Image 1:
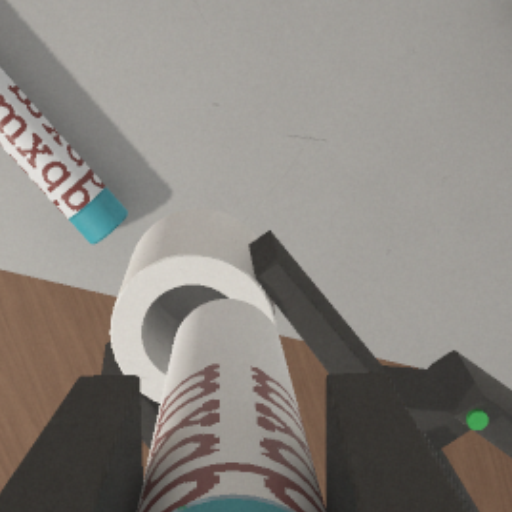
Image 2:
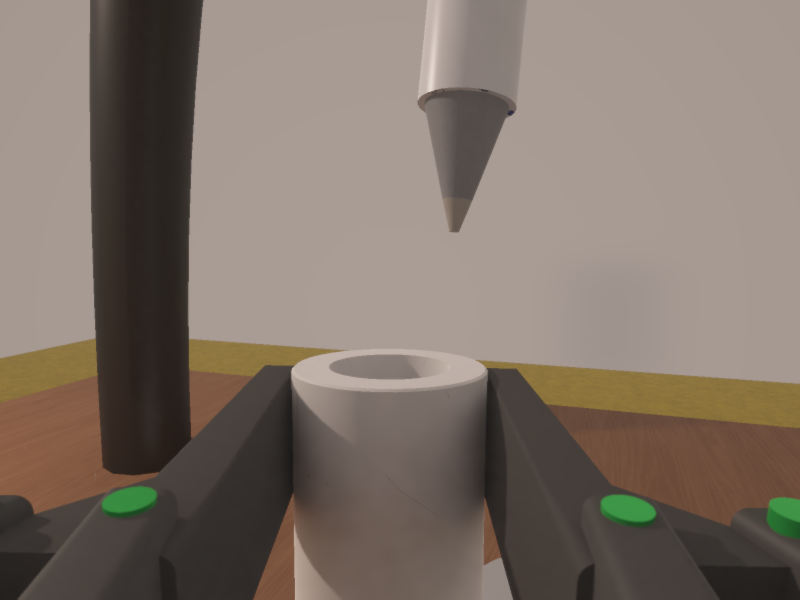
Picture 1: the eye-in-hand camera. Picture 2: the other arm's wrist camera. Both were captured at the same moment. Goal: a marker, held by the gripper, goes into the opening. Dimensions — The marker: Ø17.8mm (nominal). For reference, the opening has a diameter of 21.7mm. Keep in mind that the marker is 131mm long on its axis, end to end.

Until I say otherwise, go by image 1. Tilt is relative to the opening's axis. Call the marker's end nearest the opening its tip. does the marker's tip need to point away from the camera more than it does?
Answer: no

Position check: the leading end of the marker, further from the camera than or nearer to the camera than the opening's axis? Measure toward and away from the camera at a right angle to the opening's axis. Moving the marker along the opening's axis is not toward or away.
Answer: Nearer

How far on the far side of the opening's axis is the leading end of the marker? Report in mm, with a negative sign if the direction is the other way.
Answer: -10.2

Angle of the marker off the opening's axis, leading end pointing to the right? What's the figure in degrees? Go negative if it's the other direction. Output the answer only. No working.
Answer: -0.1
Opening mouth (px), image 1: [193, 334]
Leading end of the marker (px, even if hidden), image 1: [226, 326]
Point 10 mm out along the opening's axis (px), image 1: [191, 350]
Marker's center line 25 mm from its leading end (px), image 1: [227, 354]
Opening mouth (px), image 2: [389, 365]
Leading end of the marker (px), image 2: [454, 231]
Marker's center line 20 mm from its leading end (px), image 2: [465, 121]
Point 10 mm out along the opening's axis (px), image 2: [389, 310]
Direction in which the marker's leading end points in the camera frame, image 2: [-0.10, 1.00, 0.00]
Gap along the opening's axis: 23.9 mm
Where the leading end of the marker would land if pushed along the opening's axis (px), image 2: [452, 361]
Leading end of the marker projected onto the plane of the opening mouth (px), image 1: [227, 289]

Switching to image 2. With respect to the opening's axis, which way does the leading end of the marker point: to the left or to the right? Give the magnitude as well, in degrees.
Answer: 5.2° left

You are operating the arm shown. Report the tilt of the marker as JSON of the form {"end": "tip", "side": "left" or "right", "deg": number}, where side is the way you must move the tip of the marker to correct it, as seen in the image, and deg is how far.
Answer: {"end": "tip", "side": "right", "deg": 5.2}

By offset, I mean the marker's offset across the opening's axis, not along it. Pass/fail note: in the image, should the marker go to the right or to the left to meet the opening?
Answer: To the left
